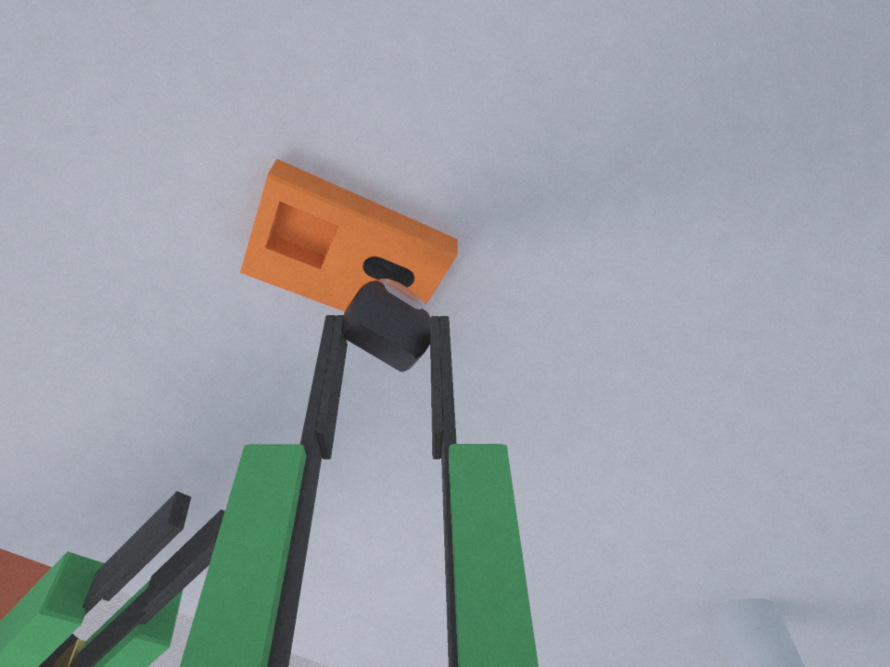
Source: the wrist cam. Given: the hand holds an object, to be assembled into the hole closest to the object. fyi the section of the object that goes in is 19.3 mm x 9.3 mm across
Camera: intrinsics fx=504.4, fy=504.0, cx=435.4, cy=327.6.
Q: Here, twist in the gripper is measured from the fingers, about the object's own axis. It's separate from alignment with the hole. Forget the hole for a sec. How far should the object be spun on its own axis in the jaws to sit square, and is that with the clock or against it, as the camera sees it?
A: 31 degrees against the clock
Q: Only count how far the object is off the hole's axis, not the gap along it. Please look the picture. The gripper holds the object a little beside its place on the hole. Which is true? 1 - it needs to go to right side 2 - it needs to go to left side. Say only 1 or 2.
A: 2
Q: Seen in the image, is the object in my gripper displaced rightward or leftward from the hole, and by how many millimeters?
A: Rightward, 5.7 mm
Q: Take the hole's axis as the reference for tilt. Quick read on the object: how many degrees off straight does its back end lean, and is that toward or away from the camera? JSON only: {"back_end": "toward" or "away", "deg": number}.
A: {"back_end": "toward", "deg": 5}
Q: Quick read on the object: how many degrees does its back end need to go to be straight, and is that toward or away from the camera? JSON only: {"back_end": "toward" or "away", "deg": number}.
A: {"back_end": "away", "deg": 5}
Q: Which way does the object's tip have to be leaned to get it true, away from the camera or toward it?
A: Toward
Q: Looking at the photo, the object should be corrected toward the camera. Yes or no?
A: No
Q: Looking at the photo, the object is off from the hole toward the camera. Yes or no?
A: Yes
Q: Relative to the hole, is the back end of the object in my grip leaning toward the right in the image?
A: No
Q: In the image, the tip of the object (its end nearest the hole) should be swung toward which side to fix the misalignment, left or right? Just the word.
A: left
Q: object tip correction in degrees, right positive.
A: -8
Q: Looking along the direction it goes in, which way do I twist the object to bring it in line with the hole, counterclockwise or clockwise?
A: Twist it 6° counterclockwise.
